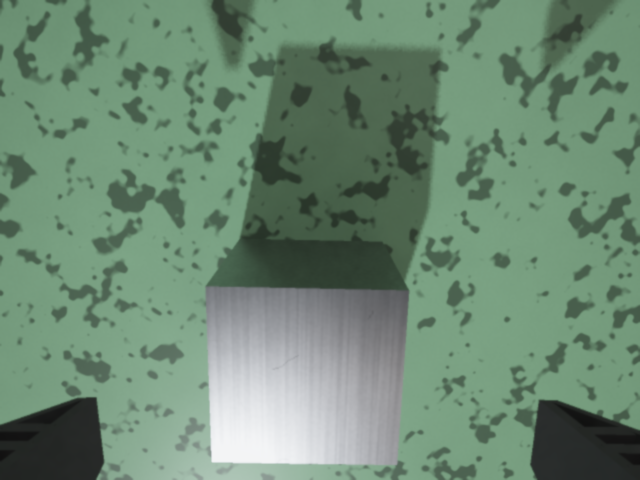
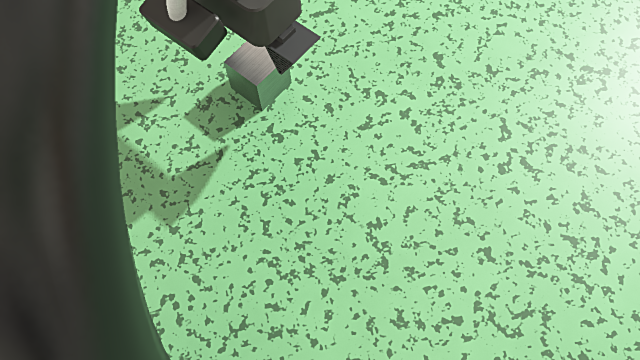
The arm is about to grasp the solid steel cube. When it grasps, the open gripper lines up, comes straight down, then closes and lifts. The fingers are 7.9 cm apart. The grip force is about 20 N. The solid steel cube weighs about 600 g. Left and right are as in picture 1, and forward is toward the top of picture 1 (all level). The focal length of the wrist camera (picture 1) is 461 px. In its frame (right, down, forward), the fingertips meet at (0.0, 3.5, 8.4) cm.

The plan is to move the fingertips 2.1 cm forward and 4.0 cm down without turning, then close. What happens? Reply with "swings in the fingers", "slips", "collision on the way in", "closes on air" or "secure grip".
secure grip

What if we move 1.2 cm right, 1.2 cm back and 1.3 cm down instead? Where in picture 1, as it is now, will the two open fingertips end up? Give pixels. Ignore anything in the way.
(191, 440) and (559, 442)
